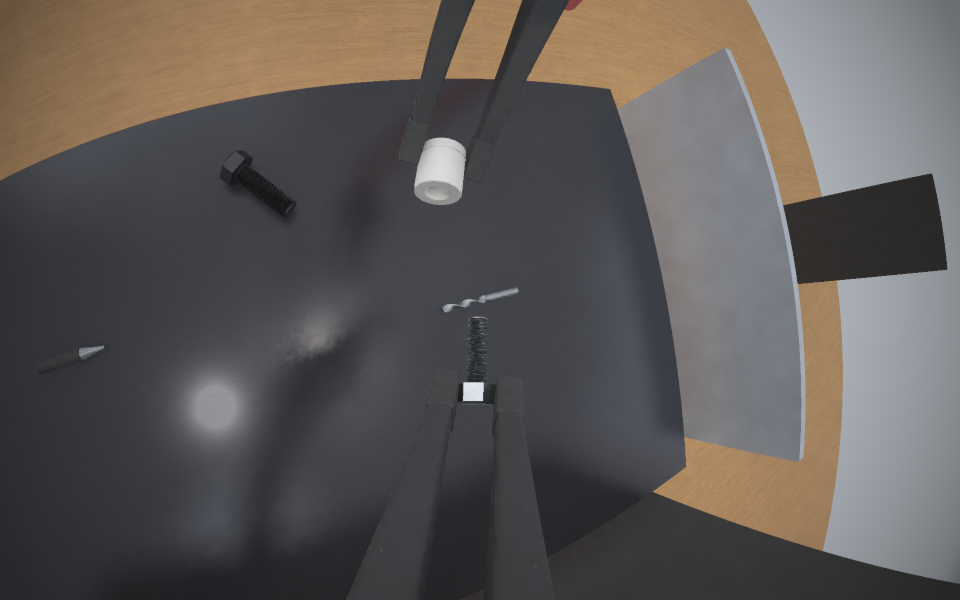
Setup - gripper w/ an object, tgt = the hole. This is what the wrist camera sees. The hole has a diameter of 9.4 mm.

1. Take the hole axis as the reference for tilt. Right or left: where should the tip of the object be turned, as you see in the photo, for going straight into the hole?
right

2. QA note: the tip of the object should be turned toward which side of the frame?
Right

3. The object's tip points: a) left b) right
a

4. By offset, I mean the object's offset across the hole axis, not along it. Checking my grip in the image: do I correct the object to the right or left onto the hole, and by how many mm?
Left, 22 mm

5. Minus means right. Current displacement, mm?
-22 mm

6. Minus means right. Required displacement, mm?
22 mm

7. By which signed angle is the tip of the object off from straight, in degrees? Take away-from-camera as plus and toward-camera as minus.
+3°

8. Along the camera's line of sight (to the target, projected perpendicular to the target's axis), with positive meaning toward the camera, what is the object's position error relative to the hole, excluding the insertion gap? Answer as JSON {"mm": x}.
{"mm": 8}

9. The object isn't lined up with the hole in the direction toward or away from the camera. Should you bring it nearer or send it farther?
Farther

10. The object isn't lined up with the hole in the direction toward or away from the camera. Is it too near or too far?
Too near
